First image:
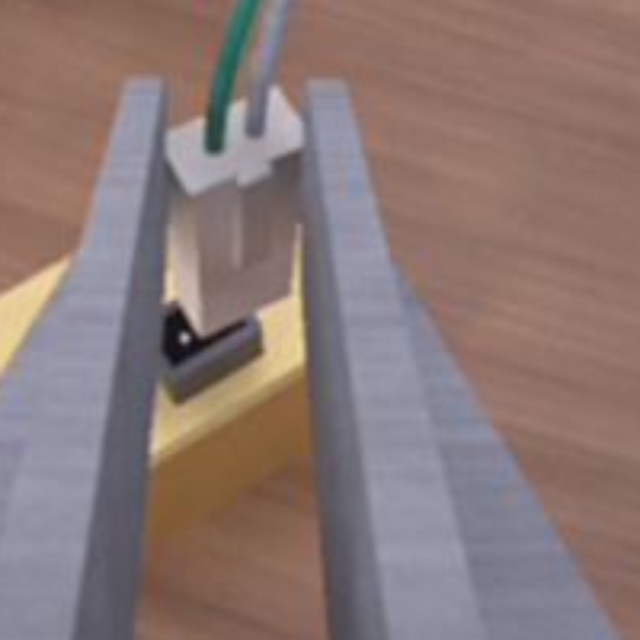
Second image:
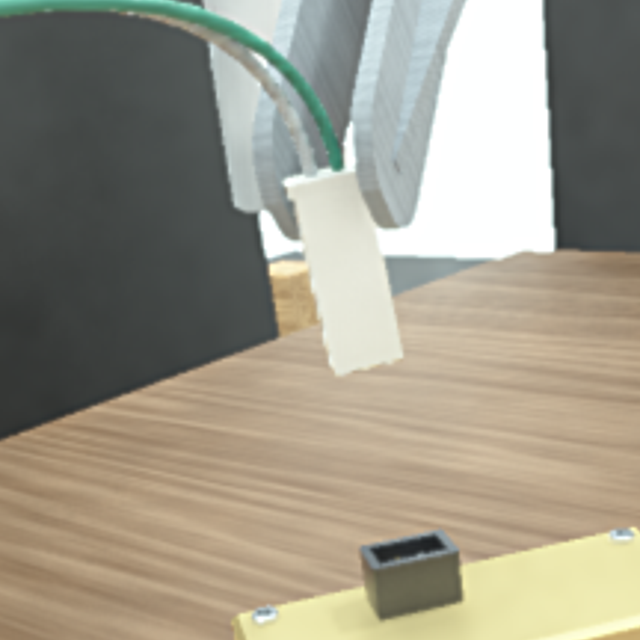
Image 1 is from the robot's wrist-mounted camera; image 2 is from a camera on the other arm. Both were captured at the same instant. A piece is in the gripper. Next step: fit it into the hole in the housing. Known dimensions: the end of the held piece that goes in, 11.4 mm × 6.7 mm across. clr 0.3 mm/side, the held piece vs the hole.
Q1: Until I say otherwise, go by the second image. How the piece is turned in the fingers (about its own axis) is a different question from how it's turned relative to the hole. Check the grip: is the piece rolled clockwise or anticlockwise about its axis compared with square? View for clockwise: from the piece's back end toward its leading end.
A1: anticlockwise
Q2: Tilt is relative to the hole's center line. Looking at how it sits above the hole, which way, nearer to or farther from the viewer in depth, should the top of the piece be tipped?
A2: Away from the viewer
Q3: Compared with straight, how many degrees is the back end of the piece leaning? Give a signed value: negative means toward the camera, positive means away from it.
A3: -3°
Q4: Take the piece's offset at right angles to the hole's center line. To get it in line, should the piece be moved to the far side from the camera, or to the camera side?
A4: To the camera side, 10.4 mm.
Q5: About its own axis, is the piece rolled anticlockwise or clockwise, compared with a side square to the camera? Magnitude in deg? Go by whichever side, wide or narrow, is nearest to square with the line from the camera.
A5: 6° anticlockwise
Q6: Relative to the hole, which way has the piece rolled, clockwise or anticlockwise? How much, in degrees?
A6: 4° clockwise
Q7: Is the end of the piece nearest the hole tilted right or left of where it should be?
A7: right
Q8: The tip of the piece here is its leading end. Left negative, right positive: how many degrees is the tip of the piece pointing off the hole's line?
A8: 5°
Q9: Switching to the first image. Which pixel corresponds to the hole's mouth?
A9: (196, 325)
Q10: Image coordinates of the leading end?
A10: (232, 294)
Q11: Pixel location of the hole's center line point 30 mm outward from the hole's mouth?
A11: (176, 224)
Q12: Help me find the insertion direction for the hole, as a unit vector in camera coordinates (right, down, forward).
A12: [0.02, 0.58, 0.81]
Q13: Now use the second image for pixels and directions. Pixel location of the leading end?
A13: (366, 362)
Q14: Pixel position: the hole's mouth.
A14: (408, 548)
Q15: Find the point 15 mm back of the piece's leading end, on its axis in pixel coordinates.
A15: (346, 271)
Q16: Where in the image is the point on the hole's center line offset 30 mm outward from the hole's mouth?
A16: (387, 374)
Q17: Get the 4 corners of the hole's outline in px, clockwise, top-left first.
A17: (368, 548), (435, 533), (448, 549), (379, 564)
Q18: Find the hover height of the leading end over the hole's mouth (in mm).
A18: 29.5
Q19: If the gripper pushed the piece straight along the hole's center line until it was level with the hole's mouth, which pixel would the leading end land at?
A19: (387, 527)
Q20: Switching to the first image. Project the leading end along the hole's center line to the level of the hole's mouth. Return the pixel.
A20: (245, 385)
